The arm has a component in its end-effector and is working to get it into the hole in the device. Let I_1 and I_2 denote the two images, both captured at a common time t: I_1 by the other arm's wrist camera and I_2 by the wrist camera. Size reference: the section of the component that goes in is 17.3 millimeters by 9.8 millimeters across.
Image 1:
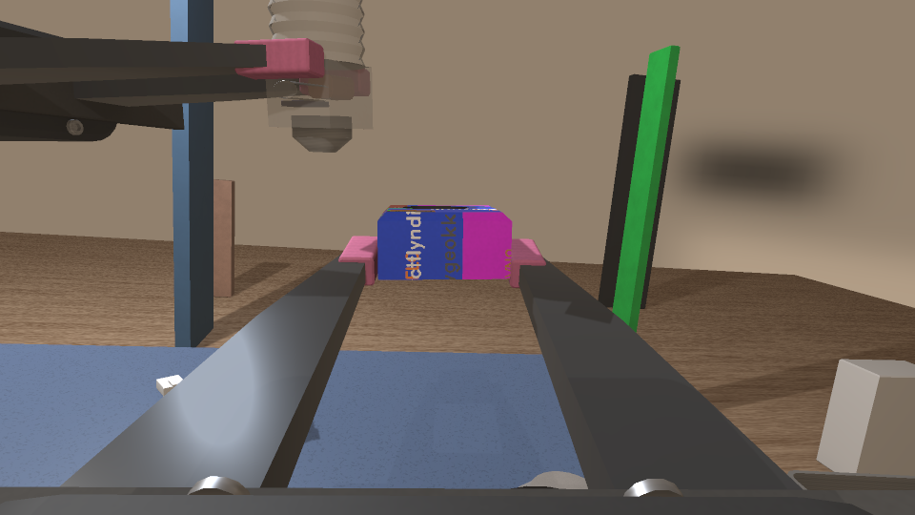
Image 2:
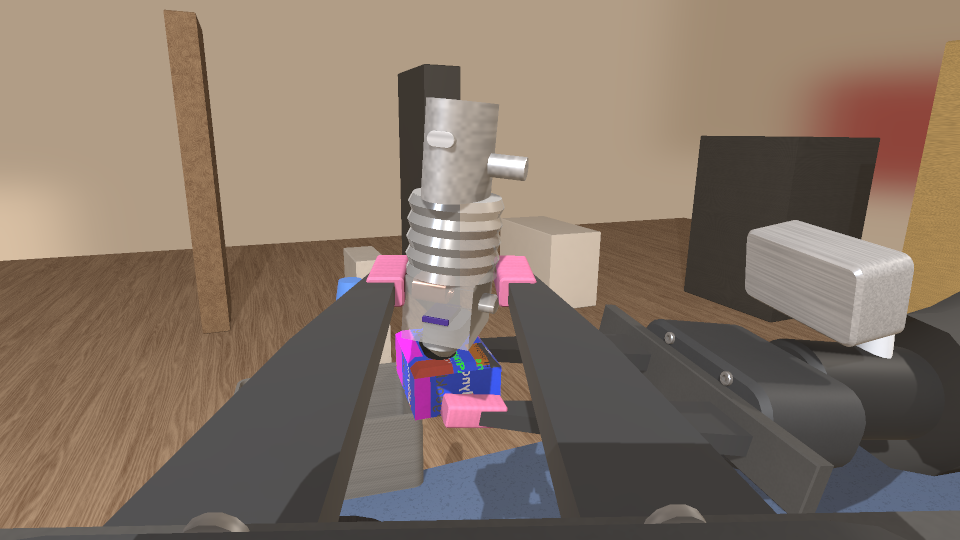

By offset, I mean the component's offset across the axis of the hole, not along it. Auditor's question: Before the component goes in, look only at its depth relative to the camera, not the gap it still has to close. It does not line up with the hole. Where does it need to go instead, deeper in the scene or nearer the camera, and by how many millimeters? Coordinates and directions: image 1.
Nearer the camera, 7.2 mm
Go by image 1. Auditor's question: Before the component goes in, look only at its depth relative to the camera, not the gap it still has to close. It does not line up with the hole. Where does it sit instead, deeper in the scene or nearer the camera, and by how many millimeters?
Deeper in the scene, 7.2 mm
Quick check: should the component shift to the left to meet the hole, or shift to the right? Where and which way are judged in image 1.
It should shift to the right.
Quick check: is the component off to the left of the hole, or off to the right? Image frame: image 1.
It's off to the left.
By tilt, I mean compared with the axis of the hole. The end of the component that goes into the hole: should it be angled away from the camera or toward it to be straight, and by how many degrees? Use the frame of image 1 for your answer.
Toward the camera, 4°
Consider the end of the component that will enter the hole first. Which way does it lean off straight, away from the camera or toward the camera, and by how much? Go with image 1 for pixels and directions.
Away from the camera, 4°
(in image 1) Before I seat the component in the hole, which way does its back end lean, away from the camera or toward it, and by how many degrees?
Toward the camera, by 4 degrees.
